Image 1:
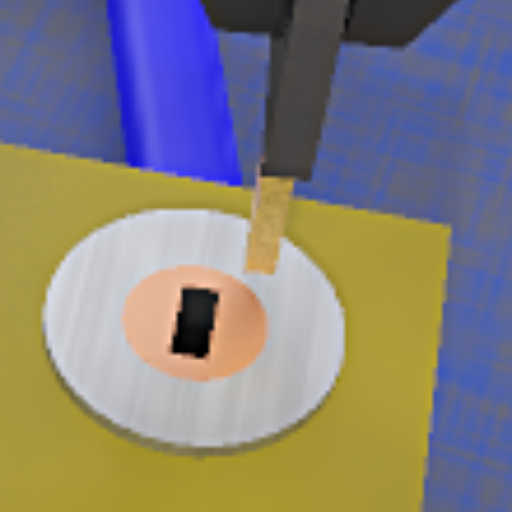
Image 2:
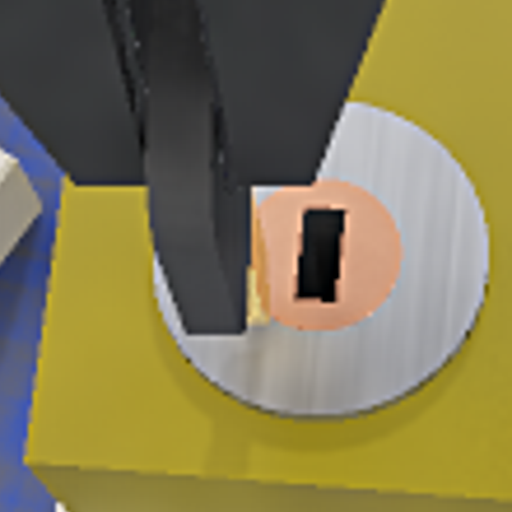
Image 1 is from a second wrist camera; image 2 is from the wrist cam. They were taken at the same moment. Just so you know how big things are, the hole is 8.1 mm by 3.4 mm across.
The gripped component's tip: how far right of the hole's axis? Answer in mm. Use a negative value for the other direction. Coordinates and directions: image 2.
-6.4

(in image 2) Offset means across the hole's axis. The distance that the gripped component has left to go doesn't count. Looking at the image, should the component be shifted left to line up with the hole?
No

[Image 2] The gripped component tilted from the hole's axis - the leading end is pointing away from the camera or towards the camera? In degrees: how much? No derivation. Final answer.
Away, 1°

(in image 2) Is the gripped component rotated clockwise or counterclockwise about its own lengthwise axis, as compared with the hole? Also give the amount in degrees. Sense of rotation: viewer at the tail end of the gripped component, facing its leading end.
Counterclockwise, 5°

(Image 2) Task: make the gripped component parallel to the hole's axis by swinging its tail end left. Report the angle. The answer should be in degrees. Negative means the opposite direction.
1

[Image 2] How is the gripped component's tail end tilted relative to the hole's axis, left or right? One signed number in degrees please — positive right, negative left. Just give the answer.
1

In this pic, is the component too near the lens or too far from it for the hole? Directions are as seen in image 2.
Too near
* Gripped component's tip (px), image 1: (258, 264)
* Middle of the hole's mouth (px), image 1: (195, 322)
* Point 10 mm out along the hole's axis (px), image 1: (209, 248)
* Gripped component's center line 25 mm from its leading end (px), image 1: (298, 52)
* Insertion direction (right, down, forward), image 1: [-0.05, 0.52, 0.85]
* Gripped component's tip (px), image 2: (252, 310)
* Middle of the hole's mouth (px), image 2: (320, 254)
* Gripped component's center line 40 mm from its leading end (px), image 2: (183, 49)
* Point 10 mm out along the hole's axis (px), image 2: (308, 200)
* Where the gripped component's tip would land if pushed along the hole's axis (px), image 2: (256, 321)
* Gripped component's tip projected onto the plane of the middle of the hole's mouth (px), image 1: (254, 280)
